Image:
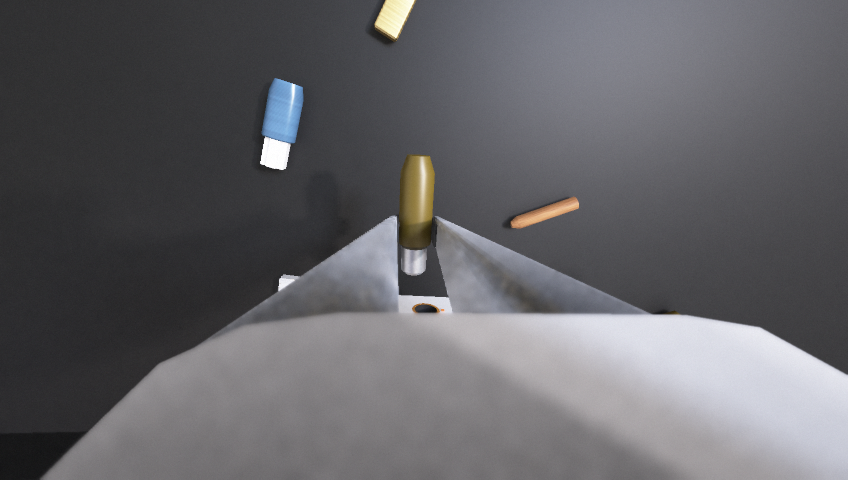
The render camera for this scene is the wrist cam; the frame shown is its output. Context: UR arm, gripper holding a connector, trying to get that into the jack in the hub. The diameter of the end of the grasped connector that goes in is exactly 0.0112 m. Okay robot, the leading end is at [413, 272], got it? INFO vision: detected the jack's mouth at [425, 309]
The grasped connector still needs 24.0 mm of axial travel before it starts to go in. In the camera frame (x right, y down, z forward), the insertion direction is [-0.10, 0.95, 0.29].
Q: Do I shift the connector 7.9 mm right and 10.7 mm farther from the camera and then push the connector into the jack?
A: No. Swing the connector's rear end 2.8 degrees right, pivoting on its leading end. Then make that move, and push it straight in.
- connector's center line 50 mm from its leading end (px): [418, 158]
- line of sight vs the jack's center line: 61.8 degrees
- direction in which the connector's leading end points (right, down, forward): [-0.05, 0.95, 0.30]
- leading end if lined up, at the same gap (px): [431, 265]
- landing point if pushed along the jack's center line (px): [408, 319]
